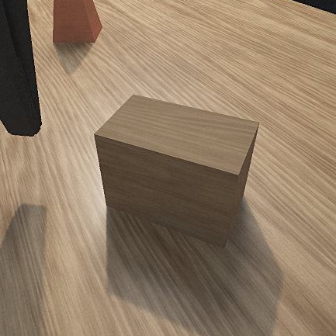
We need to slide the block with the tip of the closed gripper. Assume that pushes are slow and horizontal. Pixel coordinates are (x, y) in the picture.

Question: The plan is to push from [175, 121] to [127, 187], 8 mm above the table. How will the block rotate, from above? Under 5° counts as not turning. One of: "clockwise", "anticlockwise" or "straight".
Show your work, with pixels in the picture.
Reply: In the picture, it goes mostly down.
The center of mass is at [176, 167]. Projected to the push's height, it's at [175, 189].
The push's line passes left of the center of mass.
Pushing down, left of the center of mass, turns it counterclockwise.
Answer: anticlockwise
